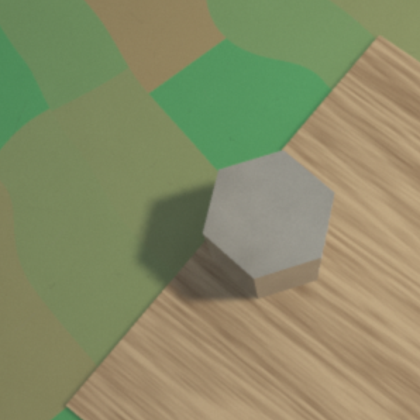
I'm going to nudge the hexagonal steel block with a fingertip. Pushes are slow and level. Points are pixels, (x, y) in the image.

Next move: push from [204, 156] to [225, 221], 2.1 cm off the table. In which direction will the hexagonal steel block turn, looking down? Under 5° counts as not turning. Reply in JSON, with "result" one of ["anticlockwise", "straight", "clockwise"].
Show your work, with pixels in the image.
In the image, it goes mostly down.
The center of mass is at [270, 227].
The push's line passes left of the center of mass.
Pushing down, left of the center of mass, turns it counterclockwise.
Answer: {"result": "anticlockwise"}
